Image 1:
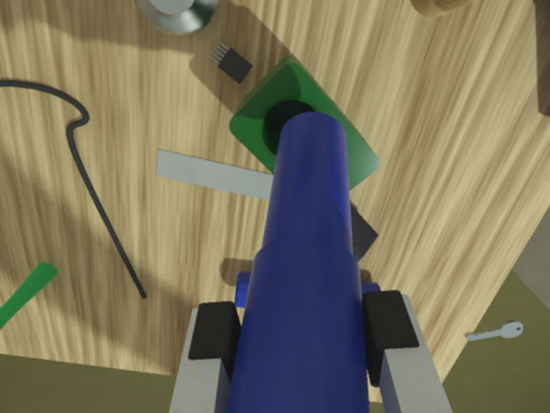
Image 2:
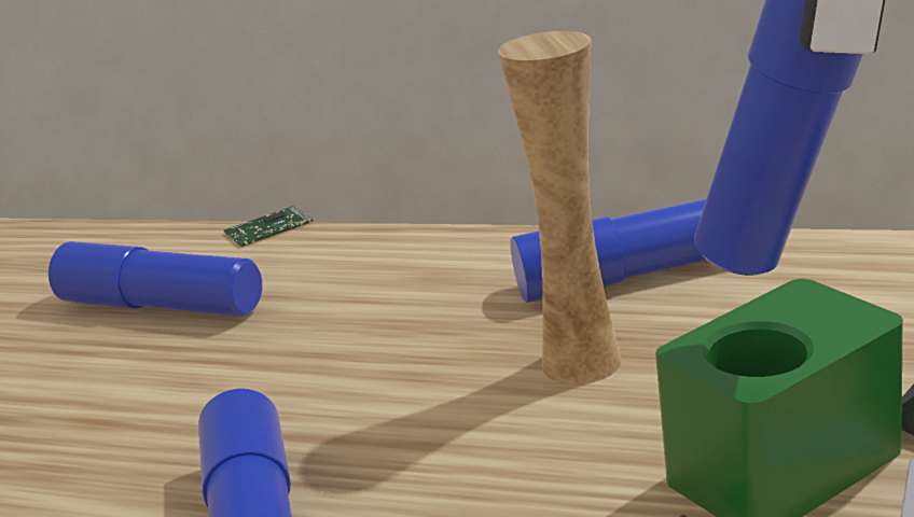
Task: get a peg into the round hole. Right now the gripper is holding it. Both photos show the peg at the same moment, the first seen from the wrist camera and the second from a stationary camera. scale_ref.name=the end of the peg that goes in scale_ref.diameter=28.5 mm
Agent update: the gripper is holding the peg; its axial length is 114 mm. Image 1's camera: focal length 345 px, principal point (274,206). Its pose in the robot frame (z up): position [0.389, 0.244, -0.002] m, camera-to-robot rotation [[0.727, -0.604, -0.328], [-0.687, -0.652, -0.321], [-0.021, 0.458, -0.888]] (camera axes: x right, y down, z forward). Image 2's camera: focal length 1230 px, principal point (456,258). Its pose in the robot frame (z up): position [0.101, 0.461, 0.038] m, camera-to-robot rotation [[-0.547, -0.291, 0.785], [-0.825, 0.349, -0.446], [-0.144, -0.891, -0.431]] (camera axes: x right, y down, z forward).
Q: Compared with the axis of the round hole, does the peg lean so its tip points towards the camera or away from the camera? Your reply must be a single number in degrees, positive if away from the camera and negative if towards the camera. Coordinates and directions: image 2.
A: 5
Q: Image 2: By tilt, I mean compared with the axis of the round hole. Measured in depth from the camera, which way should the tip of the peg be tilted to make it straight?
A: Toward the camera
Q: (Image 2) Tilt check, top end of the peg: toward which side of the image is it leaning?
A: Right
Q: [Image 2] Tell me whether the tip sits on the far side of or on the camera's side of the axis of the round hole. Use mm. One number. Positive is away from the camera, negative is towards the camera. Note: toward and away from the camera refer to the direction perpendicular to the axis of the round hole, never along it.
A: 8.2
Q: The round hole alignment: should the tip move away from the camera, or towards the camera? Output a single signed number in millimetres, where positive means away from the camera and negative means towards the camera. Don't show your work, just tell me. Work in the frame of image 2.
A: -8.2
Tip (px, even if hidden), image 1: (312,138)
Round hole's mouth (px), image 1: (291,132)
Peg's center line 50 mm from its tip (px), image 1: (307,225)
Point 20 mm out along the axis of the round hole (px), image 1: (292,143)
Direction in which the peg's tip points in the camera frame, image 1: [0.11, -0.72, 0.69]
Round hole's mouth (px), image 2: (757,348)
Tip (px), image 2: (734,253)
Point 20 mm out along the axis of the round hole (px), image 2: (754,295)
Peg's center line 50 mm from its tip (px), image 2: (781,120)
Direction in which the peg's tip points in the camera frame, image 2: [-0.16, 0.82, 0.55]
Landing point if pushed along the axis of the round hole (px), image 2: (738,336)
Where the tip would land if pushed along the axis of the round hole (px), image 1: (308,121)
